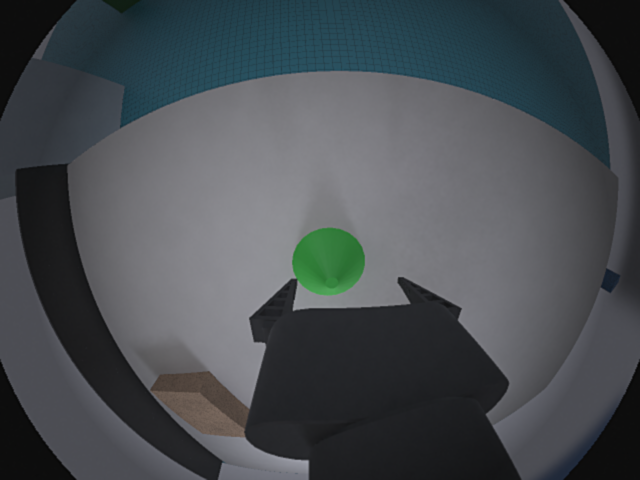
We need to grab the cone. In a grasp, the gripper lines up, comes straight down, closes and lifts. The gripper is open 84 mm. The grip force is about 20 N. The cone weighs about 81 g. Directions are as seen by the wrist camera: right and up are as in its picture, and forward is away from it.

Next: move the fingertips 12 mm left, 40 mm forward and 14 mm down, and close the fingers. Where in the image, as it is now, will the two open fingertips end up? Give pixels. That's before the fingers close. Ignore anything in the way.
[290, 287] and [372, 286]

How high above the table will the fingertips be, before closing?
26 mm

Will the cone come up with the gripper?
No

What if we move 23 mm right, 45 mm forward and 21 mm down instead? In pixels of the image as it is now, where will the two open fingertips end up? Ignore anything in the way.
[324, 292] and [401, 290]

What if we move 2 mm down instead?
[297, 283] and [397, 282]

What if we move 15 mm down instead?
[297, 299] and [396, 297]

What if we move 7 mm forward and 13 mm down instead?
[298, 294] and [394, 292]

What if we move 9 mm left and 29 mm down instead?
[287, 315] and [385, 313]

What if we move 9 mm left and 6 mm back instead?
[285, 282] and [390, 281]

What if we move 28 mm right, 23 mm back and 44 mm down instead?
[332, 343] and [432, 334]

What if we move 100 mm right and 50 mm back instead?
[445, 291] and [518, 280]
